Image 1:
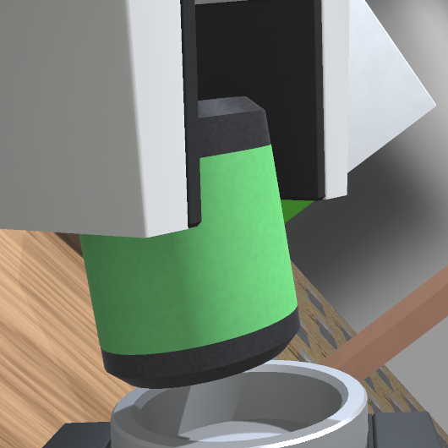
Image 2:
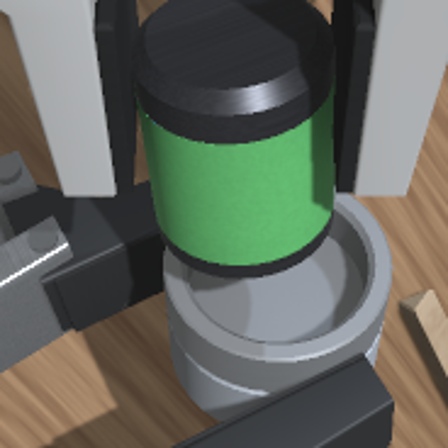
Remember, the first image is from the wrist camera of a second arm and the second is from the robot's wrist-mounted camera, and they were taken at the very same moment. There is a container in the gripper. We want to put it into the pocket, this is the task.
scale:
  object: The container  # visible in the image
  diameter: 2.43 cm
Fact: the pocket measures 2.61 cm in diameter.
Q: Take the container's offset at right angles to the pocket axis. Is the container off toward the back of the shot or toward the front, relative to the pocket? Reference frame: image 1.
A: Toward the front
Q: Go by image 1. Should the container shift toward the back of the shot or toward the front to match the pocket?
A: Toward the back
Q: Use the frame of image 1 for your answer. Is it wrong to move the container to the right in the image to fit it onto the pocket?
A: No
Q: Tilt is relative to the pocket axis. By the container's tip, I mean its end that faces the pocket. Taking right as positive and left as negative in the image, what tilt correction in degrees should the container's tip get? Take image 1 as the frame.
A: -8°
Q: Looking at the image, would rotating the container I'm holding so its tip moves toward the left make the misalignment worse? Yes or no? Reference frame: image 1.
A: No
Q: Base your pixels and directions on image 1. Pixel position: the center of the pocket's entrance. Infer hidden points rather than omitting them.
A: (242, 397)
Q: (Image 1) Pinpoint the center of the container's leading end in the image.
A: (207, 357)
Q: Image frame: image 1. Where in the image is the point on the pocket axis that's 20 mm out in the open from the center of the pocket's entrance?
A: (239, 247)
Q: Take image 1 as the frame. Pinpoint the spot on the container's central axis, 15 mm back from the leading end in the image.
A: (187, 242)
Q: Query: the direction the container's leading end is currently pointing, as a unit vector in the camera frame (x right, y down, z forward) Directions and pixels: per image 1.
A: [0.15, 0.99, 0.08]
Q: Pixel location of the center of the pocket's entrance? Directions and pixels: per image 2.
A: (277, 261)
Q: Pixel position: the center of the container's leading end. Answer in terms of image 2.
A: (246, 222)
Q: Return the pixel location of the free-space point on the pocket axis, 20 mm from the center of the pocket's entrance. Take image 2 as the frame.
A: (282, 171)
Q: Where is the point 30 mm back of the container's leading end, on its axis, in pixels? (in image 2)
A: (231, 45)
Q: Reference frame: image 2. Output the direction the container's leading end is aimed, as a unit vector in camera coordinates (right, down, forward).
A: [0.07, 0.59, 0.81]
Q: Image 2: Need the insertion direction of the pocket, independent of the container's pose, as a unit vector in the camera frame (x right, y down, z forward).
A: [0.00, 0.48, 0.88]
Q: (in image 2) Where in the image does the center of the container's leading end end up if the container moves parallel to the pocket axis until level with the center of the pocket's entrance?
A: (245, 249)
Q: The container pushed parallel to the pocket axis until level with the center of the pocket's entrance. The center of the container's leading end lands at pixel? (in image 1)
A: (209, 407)
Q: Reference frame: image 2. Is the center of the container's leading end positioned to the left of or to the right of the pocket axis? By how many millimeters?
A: left, 4.7 mm
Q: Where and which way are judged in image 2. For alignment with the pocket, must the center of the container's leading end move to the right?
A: yes
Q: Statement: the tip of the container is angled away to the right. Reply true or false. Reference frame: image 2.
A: true
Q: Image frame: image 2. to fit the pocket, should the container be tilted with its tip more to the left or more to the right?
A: left
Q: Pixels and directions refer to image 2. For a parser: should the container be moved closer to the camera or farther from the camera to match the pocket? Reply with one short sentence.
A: It should be moved closer to the camera.
